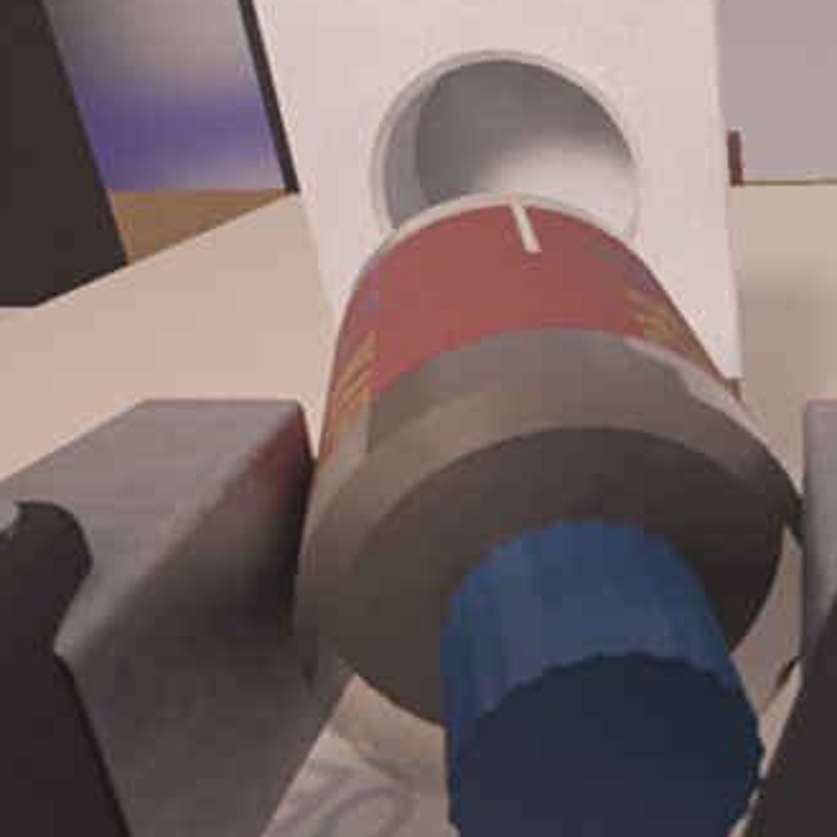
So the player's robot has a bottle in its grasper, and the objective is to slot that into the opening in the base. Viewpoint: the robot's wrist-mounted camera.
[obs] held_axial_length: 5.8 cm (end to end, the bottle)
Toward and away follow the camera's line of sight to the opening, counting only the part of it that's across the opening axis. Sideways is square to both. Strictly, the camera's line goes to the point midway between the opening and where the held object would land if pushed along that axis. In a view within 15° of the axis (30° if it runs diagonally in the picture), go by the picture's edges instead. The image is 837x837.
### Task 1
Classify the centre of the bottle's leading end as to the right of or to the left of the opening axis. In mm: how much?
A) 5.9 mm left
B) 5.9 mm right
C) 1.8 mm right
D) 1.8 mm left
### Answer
B
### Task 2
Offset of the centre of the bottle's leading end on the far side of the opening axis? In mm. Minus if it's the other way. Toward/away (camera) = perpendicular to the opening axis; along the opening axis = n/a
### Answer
2.6
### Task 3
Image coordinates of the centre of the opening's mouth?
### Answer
[512, 197]
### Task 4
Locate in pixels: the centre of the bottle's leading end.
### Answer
[511, 351]
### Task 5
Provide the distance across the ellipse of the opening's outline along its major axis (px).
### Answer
271
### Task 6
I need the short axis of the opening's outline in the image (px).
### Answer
247
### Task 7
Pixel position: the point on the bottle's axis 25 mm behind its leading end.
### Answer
[539, 471]
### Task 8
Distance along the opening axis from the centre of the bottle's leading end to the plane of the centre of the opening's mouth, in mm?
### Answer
Hard to tell from nearly end-on: probably 27 to 41 mm. A side view would settle it.
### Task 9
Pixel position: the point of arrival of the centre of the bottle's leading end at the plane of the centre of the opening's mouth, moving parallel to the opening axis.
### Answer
[550, 240]
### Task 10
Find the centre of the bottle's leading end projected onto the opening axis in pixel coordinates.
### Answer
[458, 296]
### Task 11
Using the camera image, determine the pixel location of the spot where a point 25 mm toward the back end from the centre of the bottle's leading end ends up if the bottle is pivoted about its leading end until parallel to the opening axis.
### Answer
[468, 476]
